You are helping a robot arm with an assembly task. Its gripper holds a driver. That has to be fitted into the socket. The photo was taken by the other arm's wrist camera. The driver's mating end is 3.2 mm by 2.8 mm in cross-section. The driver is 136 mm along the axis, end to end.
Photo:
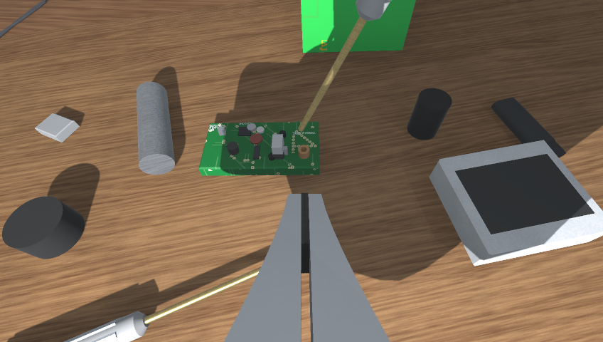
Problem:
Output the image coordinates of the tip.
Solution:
(300,129)

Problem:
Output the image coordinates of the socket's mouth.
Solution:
(303,149)

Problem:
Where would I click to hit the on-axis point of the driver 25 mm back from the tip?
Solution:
(318,97)

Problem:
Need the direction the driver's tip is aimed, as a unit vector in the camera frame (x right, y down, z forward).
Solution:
[-0.36, 0.52, 0.78]

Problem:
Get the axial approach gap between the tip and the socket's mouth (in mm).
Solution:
9.5

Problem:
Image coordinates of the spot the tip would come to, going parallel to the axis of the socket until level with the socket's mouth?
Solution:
(301,140)

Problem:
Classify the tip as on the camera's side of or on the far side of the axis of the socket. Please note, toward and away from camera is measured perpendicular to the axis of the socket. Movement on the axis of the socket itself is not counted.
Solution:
far side

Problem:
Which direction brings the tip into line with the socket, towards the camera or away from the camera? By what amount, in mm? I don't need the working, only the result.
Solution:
6.5 mm towards

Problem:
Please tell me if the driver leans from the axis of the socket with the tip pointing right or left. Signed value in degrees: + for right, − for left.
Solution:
-23.3

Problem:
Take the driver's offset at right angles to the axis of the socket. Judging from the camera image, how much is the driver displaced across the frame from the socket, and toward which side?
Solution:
1.1 mm toward the left

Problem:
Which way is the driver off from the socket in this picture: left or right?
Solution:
left

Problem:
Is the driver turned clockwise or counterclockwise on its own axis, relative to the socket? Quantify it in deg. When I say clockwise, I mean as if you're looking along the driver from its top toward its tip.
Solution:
Can't tell exactly from this view: somewhere between 50.0° clockwise and 2.0° counterclockwise. I'd look again from closer, or from another side.

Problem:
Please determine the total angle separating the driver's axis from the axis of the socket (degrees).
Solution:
23.3
